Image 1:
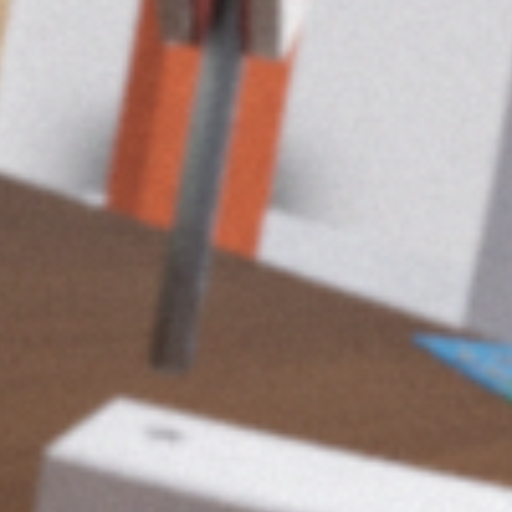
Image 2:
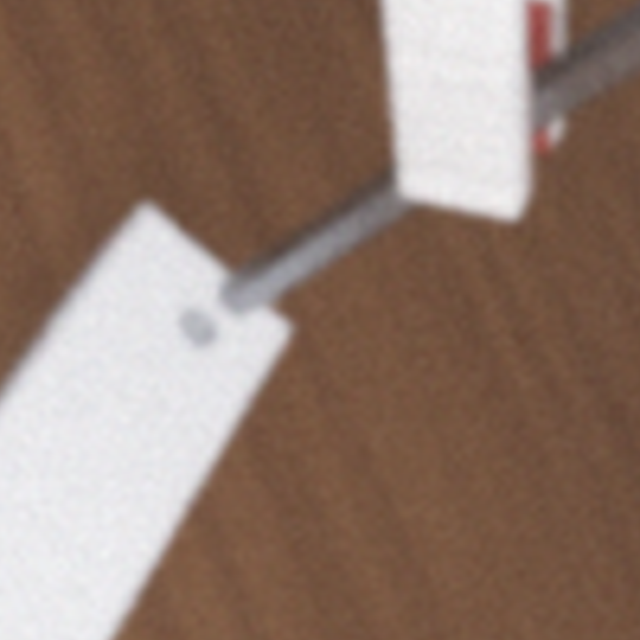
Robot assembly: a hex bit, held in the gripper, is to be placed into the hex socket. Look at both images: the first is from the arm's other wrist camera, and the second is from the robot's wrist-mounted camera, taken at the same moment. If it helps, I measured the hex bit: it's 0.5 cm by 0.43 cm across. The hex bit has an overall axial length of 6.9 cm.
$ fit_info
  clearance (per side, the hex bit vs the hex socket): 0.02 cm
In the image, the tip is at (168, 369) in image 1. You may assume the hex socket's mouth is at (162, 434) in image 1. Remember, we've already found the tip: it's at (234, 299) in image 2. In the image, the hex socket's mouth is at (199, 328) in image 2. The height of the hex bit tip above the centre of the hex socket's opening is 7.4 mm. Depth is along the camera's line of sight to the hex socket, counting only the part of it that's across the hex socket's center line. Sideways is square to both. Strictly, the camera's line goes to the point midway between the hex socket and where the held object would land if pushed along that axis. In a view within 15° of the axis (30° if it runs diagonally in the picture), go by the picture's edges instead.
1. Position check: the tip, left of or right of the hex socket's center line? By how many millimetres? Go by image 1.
left, 0.5 mm

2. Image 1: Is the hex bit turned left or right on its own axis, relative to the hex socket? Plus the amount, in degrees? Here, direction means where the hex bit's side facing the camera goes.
Hard to tell from this view: probably between 5° left and 30° right. I'd look again from closer, or from another side.

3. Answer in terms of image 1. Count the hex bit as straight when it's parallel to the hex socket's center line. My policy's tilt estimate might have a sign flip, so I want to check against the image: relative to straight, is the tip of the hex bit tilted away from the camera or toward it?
The tip is tilted toward the camera.

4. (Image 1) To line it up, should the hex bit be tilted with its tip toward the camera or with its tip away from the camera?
Tilt it 2° with its tip away from the camera.

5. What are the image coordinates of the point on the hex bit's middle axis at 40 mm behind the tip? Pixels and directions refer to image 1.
(232, 6)

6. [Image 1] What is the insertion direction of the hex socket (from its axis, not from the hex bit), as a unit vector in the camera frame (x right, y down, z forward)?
[-0.18, 0.97, 0.14]

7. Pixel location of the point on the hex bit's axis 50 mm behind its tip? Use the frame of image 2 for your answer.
(563, 85)

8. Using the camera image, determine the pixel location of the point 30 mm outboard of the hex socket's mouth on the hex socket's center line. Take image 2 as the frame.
(351, 214)

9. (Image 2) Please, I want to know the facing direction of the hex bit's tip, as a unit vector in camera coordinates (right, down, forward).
[-0.67, 0.28, 0.69]

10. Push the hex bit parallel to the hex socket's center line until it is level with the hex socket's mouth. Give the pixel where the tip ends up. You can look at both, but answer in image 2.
(201, 324)

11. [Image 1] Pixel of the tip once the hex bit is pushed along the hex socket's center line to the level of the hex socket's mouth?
(157, 432)
